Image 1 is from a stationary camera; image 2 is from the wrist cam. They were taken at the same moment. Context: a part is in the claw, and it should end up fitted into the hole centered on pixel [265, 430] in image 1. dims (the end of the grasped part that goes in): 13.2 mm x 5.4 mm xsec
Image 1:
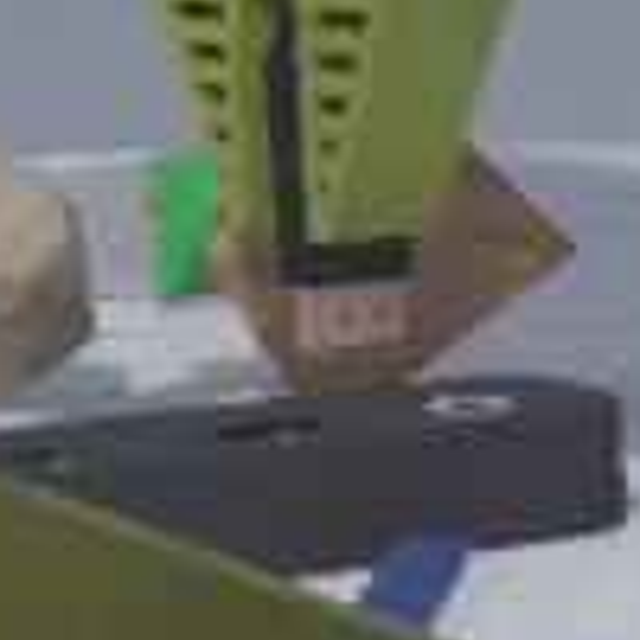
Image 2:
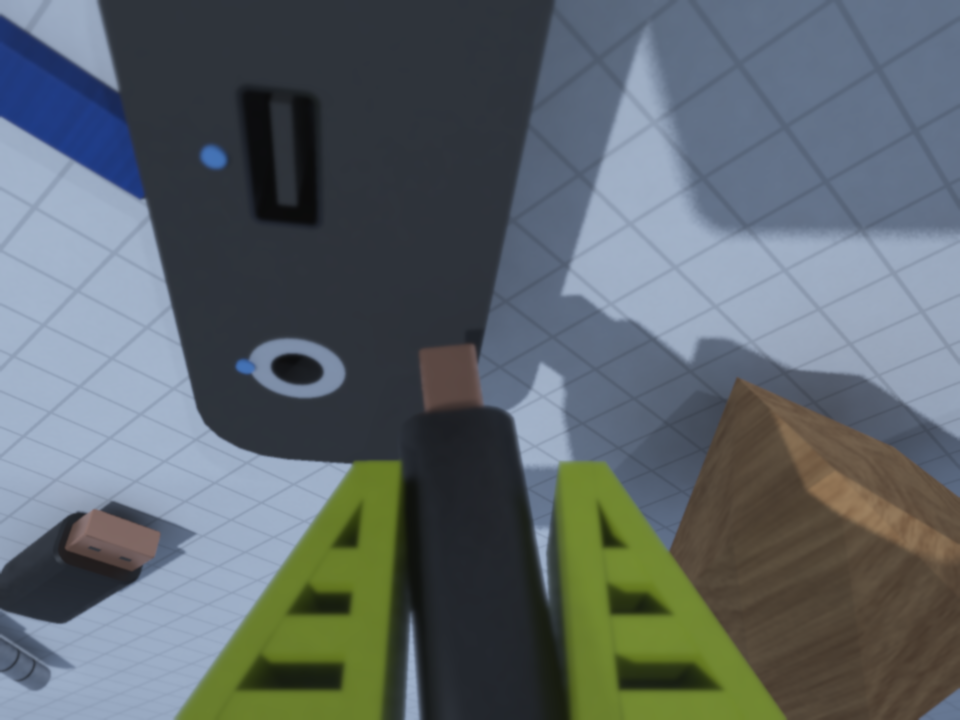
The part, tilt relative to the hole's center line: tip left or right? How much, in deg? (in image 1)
3 degrees right

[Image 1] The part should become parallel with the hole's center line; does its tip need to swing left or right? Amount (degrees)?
3 degrees left

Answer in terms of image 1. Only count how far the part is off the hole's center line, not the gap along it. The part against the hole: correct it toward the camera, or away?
toward the camera

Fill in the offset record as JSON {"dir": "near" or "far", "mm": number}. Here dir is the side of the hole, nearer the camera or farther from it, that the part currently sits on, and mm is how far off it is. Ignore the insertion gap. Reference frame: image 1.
{"dir": "far", "mm": 24}

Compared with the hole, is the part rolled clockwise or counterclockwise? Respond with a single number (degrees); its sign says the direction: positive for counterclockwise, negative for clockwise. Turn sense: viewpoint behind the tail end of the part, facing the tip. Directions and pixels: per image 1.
8

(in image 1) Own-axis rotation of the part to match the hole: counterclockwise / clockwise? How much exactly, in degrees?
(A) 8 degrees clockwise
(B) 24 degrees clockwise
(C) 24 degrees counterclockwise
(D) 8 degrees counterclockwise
A

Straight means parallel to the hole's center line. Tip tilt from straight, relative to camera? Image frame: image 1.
7° toward the camera.

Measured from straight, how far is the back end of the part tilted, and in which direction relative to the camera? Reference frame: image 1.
7°, away from the camera
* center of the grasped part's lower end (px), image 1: (353, 346)
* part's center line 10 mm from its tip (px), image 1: (347, 267)
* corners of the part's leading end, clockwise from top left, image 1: (298, 351), (382, 342), (407, 341), (323, 350)
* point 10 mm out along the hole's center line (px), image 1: (263, 347)
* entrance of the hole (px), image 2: (282, 162)
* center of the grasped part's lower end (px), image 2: (448, 384)
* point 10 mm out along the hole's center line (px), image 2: (262, 243)
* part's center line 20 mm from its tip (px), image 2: (472, 568)
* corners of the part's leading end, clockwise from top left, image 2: (418, 347), (474, 341), (474, 417), (425, 423)
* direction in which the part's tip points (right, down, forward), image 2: [-0.13, -0.78, 0.61]
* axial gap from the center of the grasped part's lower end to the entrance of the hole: 6 mm
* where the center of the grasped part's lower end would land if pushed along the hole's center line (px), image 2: (450, 339)
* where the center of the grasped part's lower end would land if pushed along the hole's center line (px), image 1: (353, 393)

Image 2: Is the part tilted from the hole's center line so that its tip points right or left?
left
